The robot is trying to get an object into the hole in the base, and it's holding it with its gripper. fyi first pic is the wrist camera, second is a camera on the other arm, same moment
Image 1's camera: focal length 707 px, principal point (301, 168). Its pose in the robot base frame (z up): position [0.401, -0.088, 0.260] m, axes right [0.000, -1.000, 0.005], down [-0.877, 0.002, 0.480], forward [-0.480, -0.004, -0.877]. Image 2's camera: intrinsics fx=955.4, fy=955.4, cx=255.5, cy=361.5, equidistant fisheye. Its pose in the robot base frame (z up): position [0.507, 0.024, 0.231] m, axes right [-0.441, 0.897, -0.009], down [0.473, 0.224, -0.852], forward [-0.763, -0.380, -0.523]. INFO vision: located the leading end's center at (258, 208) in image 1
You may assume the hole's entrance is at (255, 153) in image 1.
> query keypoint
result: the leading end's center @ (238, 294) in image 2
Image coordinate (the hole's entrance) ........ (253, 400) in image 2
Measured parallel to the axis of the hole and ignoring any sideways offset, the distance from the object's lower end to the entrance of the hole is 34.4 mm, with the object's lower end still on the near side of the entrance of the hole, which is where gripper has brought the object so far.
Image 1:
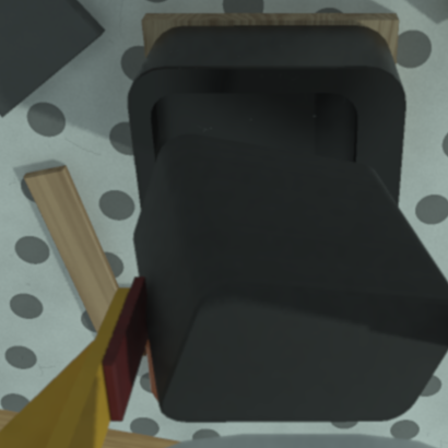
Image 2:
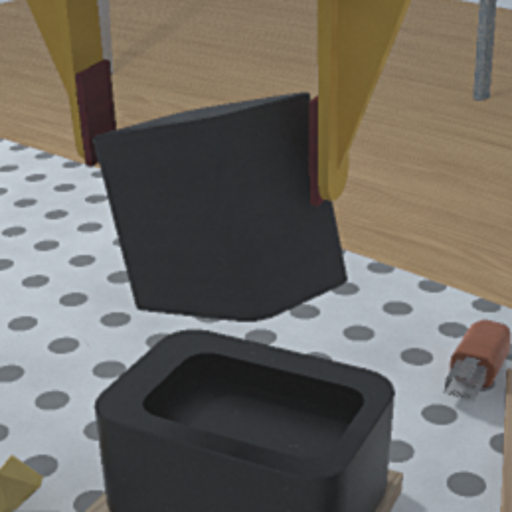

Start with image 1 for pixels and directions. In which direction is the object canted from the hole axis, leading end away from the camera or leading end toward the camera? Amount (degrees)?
4 degrees toward

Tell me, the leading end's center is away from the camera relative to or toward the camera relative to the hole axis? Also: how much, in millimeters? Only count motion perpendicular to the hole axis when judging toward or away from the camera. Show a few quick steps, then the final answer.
Image 1: leading end at (258, 208), hole at (255, 153)
Image 2: leading end at (238, 294), hole at (253, 400)
Let g be the gap along the axis, d the offset away from image 1's camera, and s the offset to the right in image 1
s ≈ 2.3 mm
In image 1 it looks 13.1 mm out along the axis: 0.46 g + 0.89 d - 0.01 s = 13.1
In image 2 it looks 27.8 mm out along the axis: 0.83 g + 0.47 d + 0.31 s = 27.8
Solving: g = 34.3 mm, d = -3.0 mm
So: 3.0 mm toward

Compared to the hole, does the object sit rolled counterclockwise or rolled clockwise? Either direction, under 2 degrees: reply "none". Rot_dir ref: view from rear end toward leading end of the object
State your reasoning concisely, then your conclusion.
Across its leading end, its midline runs from (147, 193) to (355, 221)
Matched to the hole, that would run from (144, 227) to (364, 190)
So it's rolled about 21° clockwise
So: clockwise

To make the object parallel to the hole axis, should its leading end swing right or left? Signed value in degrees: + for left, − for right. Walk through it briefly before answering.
Leading end at (258, 208)
30 mm back along its center line: (293, 294)
If it were straight, that would be at (251, 287)
The difference has a component of 42.5 px right
At about 4.88 px/mm, that's 42.5 / 4.88 = 8.7 mm
Its rear end leans asin(8.7 / 30) = 17° that way, so its leading end points left
So: -17

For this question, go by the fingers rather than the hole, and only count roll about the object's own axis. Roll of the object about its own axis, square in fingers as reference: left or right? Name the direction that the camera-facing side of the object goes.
right
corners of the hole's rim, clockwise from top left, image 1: (147, 93), (359, 93), (354, 208), (160, 208)
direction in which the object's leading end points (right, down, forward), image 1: [-0.28, -0.55, 0.79]
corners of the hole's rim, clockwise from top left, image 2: (132, 409), (196, 348), (372, 392), (322, 463)
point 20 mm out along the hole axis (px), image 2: (252, 339)
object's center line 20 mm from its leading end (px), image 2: (221, 221)
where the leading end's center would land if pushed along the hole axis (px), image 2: (240, 403)
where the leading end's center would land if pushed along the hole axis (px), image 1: (264, 144)
